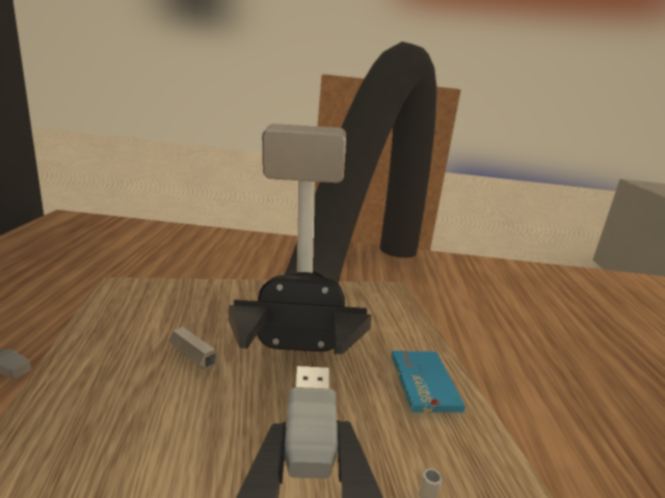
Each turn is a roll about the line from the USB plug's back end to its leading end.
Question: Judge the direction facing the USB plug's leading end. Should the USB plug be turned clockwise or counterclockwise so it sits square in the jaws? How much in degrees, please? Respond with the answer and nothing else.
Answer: clockwise, 7°

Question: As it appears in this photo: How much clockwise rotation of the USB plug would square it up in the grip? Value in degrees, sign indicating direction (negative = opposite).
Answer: -7

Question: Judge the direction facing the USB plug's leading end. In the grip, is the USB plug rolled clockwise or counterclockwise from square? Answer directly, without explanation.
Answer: counterclockwise
